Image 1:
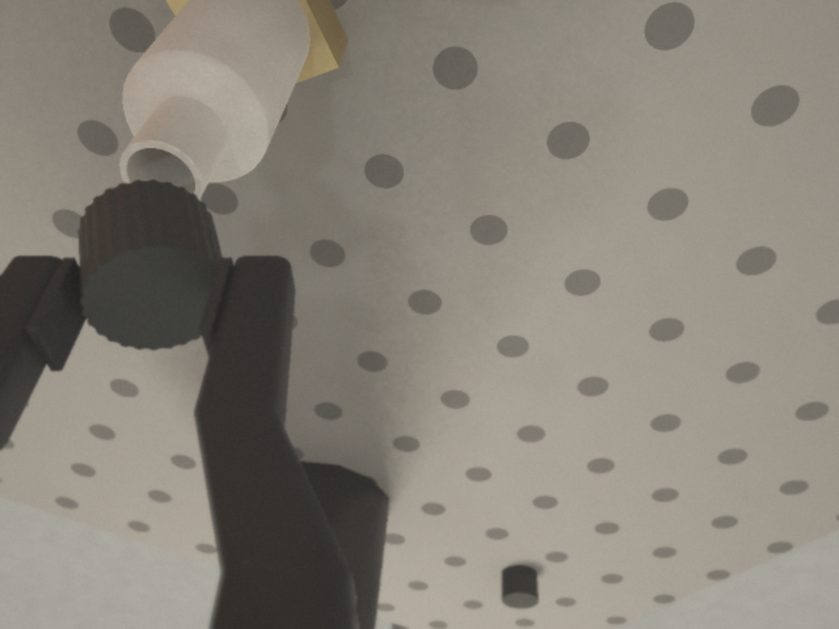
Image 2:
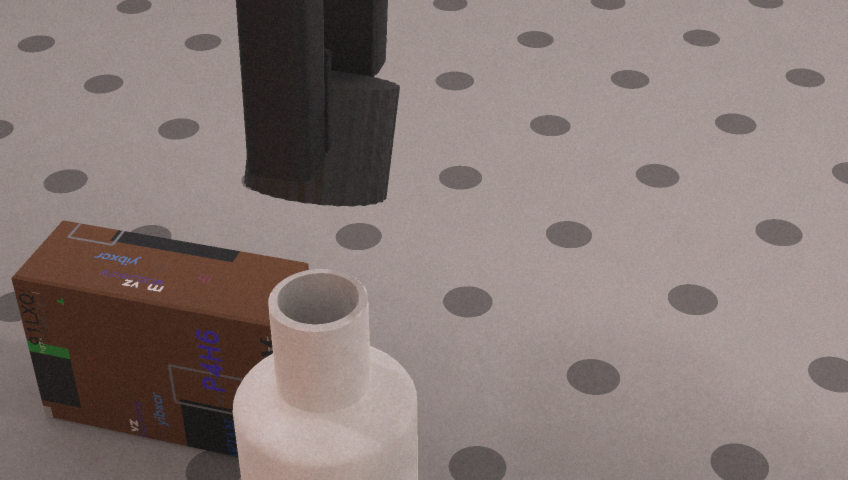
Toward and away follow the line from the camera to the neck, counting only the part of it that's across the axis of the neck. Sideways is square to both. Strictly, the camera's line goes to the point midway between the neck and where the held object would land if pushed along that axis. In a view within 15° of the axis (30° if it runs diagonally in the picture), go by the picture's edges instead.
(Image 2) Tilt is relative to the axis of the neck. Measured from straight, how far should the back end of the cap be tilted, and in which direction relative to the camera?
22°, toward the camera

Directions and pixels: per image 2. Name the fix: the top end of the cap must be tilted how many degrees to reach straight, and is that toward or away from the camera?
22 degrees toward the camera

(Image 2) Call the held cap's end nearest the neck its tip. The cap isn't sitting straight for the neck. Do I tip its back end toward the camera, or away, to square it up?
Toward

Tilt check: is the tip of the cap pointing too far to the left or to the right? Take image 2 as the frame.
left

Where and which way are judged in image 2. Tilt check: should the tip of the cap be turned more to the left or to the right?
right

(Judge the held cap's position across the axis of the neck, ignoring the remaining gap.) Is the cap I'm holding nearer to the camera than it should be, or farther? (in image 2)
It's farther than it should be.

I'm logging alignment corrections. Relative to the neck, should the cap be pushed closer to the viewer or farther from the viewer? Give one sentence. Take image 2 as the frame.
It should be pushed closer to the viewer.

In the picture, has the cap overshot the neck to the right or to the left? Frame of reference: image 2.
It has overshot to the right.

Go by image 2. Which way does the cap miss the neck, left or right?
right
